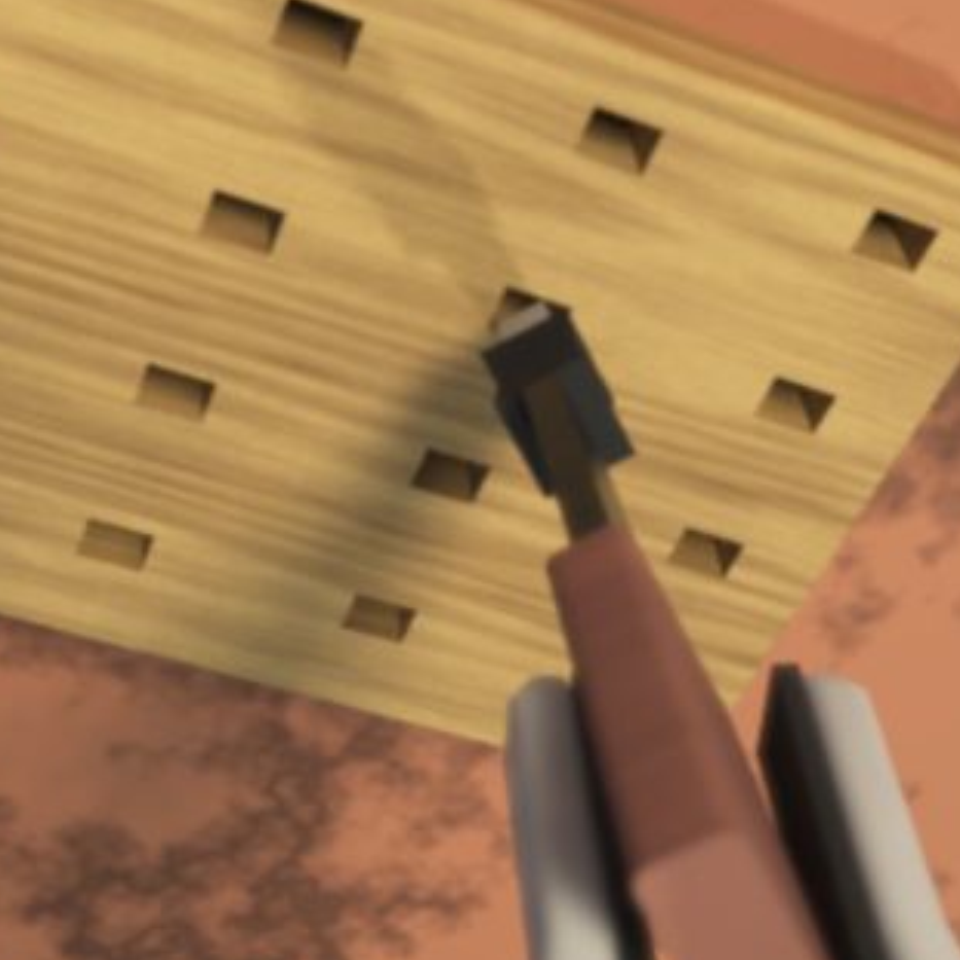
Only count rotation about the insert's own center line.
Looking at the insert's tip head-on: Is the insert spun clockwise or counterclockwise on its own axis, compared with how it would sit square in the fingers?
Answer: Clockwise

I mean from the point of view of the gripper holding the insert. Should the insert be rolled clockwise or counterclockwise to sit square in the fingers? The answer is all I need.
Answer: Clockwise

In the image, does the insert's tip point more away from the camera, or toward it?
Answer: Away

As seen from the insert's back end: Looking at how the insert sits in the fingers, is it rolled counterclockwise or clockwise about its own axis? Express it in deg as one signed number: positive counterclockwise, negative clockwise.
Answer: 29

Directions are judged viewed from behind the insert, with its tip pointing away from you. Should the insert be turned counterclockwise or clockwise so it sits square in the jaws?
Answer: Clockwise
